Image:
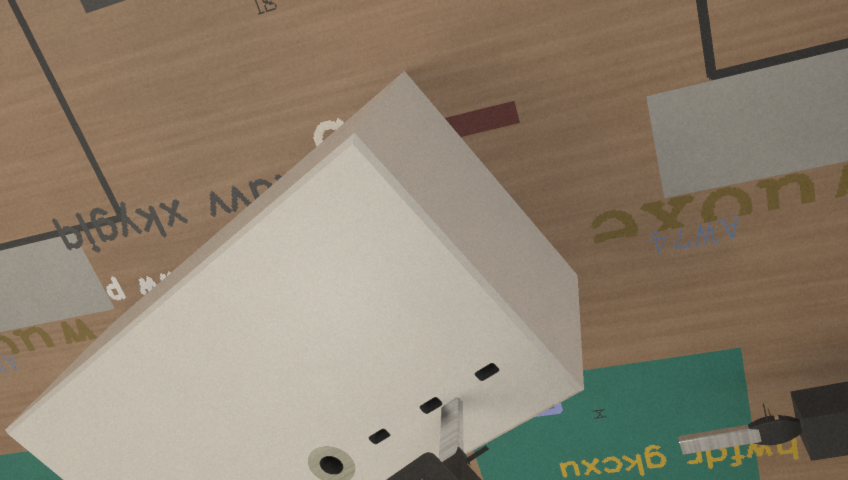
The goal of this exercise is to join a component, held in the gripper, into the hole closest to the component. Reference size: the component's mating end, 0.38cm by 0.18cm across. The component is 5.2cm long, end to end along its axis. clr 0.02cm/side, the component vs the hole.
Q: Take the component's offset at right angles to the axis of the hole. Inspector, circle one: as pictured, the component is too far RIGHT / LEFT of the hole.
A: Right
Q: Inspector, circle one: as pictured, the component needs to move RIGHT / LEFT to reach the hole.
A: Left
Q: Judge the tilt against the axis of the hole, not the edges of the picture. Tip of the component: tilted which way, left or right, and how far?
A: 5° to the left
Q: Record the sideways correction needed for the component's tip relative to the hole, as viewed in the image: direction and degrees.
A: Right, 5°
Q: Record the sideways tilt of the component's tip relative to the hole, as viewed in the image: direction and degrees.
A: Left, 5°
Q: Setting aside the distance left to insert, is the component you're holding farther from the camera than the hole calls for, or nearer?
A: Nearer
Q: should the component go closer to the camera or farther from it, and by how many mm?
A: farther from the camera, 1 mm
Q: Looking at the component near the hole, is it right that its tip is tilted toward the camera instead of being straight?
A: No
